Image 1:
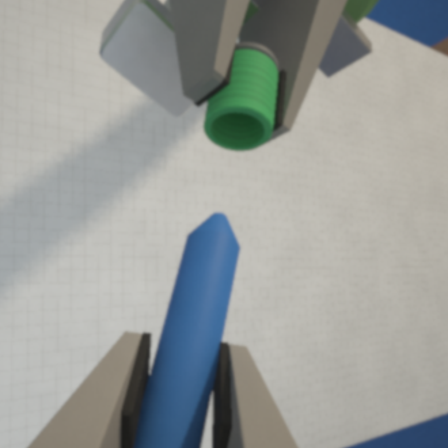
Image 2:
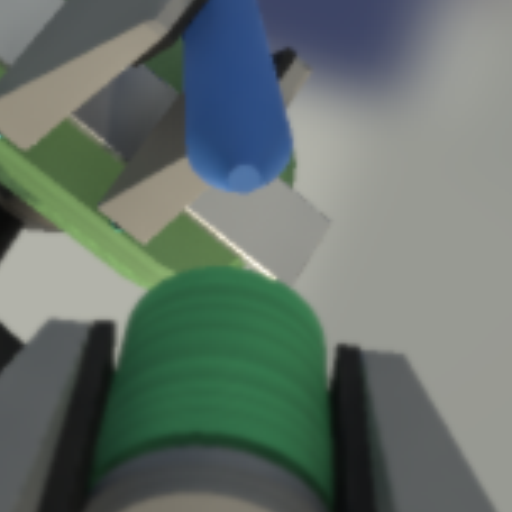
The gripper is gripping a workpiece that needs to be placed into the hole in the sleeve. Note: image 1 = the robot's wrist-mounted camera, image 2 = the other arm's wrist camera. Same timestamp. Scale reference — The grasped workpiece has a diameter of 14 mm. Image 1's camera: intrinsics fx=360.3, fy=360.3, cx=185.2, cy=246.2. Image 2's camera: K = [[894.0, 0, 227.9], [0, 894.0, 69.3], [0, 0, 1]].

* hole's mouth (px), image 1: (237, 131)
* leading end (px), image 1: (219, 216)
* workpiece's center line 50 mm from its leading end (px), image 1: (172, 417)
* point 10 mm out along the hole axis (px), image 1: (233, 161)
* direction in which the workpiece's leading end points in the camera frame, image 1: [0.24, -0.88, 0.42]
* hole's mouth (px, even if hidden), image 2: (224, 345)
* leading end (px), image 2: (244, 179)
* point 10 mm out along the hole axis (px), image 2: (230, 280)
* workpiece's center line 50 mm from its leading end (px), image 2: (222, 30)
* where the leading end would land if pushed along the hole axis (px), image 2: (232, 321)
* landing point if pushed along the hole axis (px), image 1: (230, 136)
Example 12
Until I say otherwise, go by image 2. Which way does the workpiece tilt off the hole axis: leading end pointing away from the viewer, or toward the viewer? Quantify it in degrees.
toward, 1°
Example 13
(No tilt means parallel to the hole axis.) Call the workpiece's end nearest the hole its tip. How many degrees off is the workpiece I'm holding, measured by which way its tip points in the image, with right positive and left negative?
7°
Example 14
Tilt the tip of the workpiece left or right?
Left
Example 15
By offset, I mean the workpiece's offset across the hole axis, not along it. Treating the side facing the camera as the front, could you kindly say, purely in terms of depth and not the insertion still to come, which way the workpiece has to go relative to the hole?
Toward the back
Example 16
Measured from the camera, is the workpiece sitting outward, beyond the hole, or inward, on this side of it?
Inward
